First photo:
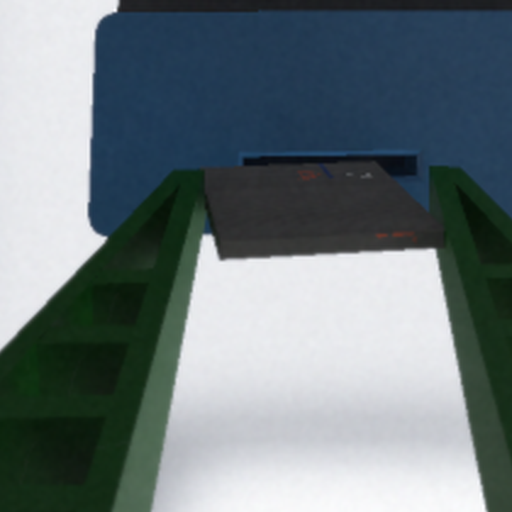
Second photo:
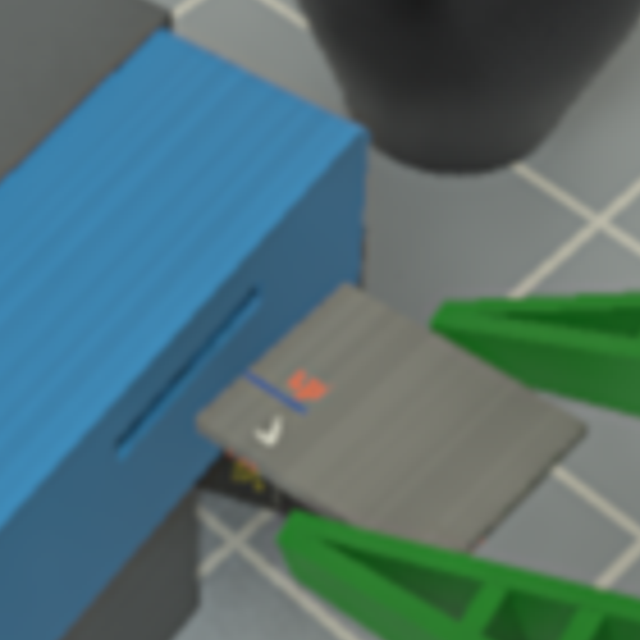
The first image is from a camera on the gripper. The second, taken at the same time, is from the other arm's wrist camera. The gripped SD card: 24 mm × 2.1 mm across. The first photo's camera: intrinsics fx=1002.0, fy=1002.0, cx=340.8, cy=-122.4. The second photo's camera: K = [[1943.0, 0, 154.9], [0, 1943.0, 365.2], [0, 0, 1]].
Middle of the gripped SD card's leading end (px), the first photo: (288, 172)
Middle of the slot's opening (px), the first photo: (331, 166)
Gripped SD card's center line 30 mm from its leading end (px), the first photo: (331, 238)
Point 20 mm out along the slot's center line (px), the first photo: (343, 183)
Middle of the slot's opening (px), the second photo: (192, 367)
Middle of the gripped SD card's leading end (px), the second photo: (272, 354)
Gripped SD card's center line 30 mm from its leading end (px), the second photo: (497, 495)
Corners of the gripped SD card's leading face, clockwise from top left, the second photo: (193, 417), (344, 281), (346, 294), (196, 430)
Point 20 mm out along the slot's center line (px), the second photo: (350, 459)
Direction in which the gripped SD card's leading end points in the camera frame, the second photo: [-0.71, -0.47, 0.53]
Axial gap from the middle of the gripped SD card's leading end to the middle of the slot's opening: 6 mm
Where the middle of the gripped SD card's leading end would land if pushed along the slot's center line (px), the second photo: (227, 329)
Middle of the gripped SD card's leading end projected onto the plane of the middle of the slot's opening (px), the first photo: (286, 167)
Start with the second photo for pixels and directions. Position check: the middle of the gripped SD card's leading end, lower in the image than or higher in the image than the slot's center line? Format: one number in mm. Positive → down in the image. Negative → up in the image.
-5
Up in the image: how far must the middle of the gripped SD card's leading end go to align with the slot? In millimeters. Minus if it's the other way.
-5
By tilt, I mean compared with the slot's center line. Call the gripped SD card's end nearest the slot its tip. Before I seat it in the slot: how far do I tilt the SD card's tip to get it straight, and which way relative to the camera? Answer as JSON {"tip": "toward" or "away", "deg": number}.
{"tip": "toward", "deg": 10}
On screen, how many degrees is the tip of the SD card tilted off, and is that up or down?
2°, up
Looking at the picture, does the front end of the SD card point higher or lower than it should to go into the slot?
higher
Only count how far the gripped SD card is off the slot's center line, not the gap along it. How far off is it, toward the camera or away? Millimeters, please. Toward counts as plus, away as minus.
-3 mm
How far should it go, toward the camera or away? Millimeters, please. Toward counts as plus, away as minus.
+3 mm
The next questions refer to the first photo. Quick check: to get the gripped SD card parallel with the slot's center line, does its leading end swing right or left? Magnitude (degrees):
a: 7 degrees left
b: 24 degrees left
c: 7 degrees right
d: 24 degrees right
c
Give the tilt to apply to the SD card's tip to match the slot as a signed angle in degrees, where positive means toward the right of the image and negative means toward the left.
+7°
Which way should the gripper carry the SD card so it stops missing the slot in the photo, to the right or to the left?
It should carry it to the right.
